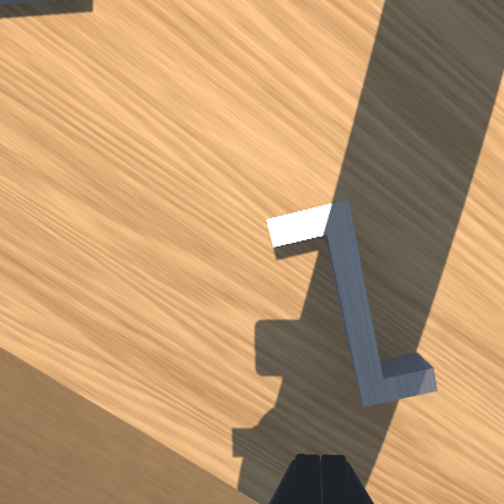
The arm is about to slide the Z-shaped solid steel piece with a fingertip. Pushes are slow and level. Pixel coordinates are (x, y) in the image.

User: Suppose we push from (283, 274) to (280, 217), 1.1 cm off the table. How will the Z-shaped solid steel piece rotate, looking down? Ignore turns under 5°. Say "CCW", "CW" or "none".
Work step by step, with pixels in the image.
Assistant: In the image, it goes mostly up.
The center of mass is at (353, 305).
The push's line passes left of the center of mass.
Pushing up, left of the center of mass, turns it clockwise.
Answer: CW
